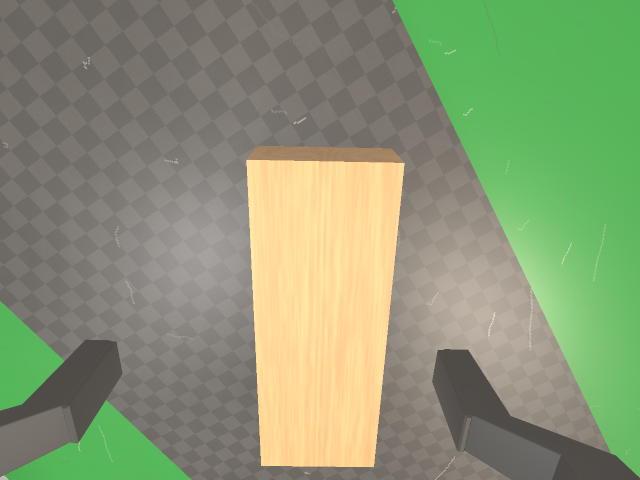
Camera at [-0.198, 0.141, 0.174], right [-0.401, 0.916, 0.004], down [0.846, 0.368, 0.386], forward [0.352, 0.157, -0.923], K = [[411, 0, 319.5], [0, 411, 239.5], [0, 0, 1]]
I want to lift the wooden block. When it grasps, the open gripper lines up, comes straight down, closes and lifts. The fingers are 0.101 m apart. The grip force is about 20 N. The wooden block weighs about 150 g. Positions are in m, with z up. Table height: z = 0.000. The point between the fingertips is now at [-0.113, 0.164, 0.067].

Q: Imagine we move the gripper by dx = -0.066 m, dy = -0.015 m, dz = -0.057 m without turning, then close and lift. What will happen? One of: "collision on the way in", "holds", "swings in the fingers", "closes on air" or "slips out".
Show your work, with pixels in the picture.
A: Open fingertips: [186, 122] and [446, 131]
Their height above the table: 0.010 m
Way in: clear.
Between the pads: nothing. They close 0.003 m to the side of it.
Answer: closes on air

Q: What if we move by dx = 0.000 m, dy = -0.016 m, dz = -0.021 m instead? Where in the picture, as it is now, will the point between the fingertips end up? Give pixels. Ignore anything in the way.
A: [242, 308]

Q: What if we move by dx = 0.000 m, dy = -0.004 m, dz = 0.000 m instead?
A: [268, 357]

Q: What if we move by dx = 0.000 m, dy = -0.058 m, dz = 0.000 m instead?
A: [96, 298]

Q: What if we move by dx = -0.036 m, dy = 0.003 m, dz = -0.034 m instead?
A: [330, 230]

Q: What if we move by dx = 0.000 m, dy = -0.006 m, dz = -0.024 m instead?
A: [269, 314]

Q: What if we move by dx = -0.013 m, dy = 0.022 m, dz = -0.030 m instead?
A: [349, 304]
